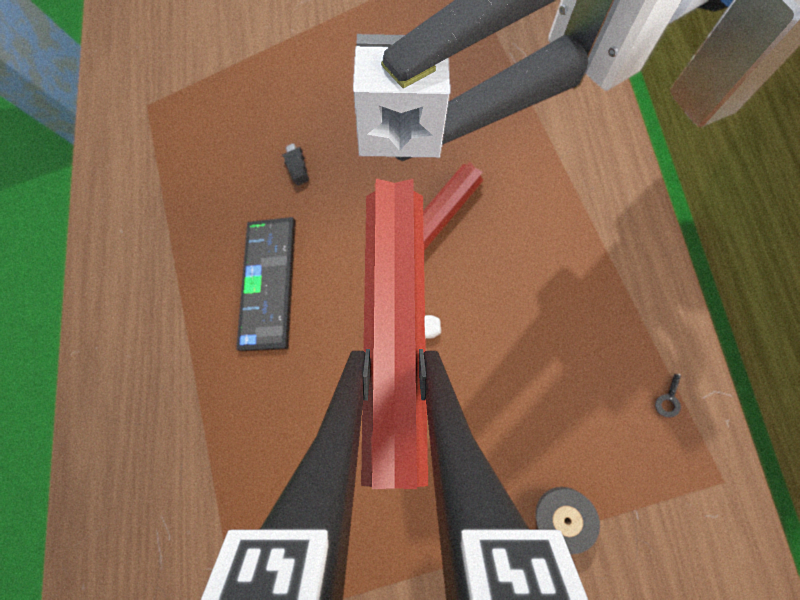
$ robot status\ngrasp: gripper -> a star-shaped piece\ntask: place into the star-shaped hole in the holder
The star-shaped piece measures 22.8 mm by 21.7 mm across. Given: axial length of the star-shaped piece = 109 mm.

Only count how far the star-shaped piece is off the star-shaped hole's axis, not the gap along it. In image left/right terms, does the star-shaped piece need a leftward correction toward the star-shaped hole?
No
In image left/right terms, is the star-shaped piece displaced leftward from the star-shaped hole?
Yes
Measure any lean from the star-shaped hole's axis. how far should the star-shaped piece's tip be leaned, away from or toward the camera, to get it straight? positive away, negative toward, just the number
+5.7°
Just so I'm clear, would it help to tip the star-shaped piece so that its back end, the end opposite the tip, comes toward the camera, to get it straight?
Yes
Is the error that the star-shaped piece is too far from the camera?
Yes
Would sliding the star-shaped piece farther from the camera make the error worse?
Yes
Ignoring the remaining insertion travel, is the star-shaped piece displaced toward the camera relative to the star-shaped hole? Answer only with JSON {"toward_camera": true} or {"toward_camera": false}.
{"toward_camera": false}
